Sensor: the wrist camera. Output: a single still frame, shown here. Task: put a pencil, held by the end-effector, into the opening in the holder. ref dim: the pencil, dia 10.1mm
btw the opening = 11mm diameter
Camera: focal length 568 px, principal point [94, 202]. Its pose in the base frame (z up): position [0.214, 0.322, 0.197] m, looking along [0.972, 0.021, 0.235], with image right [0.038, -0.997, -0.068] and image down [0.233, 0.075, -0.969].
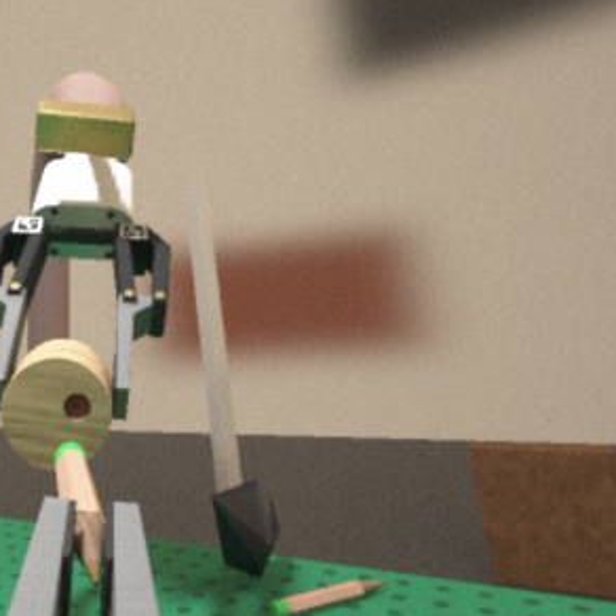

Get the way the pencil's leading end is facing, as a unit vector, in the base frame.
[0.99, 0.13, 0.05]
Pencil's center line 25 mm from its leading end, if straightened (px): [64, 494]
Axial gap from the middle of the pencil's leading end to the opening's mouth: 33.7 mm
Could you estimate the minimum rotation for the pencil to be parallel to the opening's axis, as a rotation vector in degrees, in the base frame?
[1, -8, -7]
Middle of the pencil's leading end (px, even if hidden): [70, 458]
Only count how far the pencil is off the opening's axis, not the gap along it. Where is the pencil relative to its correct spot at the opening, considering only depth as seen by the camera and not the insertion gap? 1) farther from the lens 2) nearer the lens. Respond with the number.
1
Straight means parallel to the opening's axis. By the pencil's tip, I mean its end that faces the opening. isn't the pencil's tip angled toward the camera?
no
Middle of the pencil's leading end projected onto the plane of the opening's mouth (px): [76, 422]
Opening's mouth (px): [77, 407]
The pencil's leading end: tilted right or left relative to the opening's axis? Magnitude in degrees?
Left, 5.2°
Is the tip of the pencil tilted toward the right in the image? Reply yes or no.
no
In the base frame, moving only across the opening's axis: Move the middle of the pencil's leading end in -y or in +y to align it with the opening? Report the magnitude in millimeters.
-y, 0.9 mm
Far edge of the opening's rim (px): [74, 421]
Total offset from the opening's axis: 5.9 mm
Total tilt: 11.3°
